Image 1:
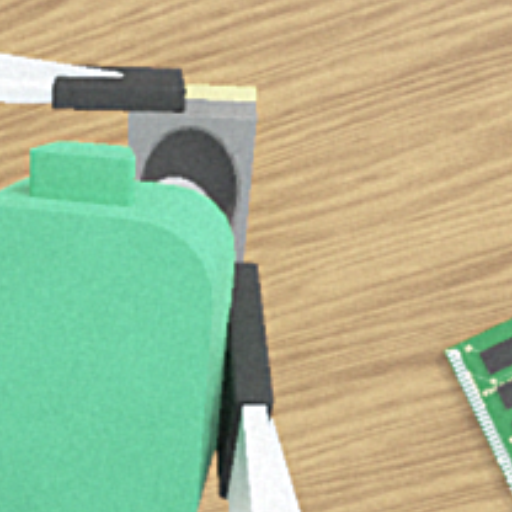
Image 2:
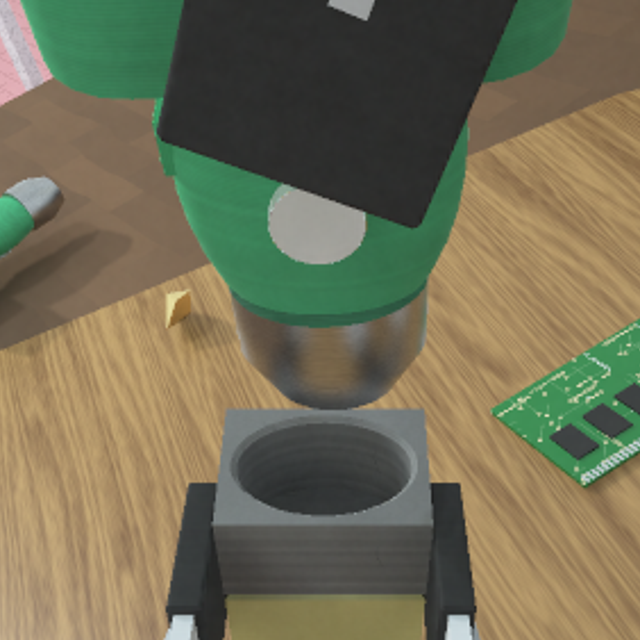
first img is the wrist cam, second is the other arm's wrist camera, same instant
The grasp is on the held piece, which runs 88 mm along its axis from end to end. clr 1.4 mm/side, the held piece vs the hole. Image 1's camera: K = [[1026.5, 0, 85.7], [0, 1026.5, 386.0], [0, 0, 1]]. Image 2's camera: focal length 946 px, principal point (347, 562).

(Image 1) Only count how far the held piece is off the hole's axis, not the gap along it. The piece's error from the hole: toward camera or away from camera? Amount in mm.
Away from camera, 2.3 mm.
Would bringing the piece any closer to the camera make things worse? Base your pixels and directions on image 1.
No
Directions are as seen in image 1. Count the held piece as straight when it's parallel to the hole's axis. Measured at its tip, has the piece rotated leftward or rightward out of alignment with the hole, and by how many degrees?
Rightward, 9°
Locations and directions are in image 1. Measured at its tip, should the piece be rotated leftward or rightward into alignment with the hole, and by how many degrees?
Leftward, 9°
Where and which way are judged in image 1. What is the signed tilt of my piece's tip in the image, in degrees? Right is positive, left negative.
9°
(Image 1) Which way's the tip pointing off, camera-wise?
Away from the camera.
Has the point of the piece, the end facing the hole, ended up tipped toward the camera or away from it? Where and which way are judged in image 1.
Away from it
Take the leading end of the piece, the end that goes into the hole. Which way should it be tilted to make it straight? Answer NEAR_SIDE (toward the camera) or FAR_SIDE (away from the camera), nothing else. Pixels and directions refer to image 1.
NEAR_SIDE
